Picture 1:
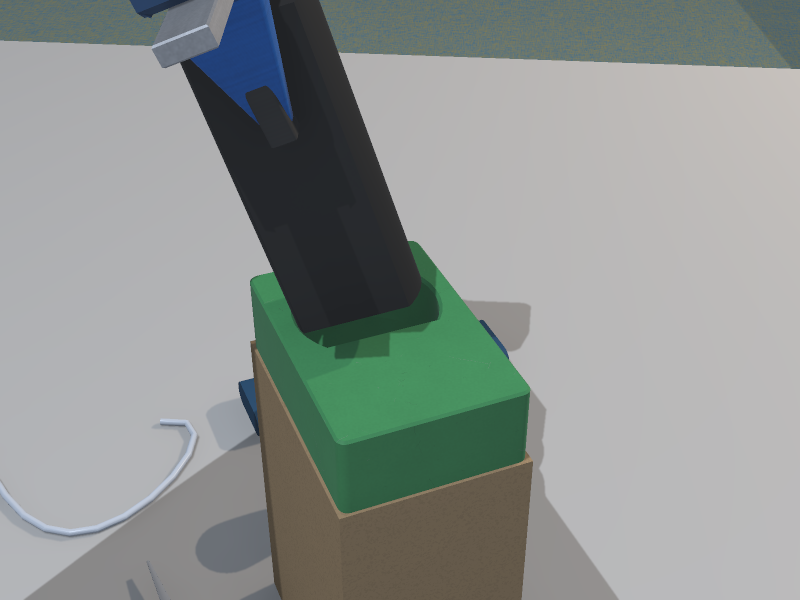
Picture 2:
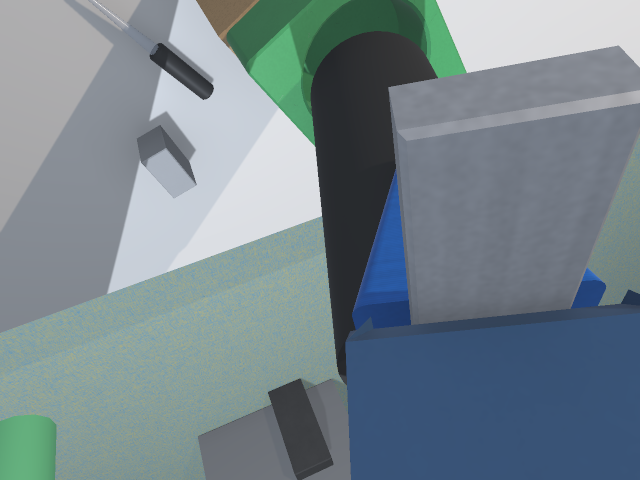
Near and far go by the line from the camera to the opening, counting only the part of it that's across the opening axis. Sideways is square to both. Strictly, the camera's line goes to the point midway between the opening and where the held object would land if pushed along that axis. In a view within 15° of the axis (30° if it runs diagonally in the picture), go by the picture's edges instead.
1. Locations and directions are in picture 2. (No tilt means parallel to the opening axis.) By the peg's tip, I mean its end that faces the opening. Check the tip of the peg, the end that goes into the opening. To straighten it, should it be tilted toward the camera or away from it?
Toward the camera
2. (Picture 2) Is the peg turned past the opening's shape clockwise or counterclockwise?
clockwise
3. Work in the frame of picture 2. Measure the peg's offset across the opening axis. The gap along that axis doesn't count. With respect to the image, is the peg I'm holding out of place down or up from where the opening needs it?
down
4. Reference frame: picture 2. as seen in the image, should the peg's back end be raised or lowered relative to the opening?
it should be raised.
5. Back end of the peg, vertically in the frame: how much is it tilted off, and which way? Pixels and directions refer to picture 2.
13.2°, down
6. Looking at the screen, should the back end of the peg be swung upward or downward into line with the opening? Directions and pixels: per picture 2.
upward
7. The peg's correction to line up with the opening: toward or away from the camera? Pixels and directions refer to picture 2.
Toward
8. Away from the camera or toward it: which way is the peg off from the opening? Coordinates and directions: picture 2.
away
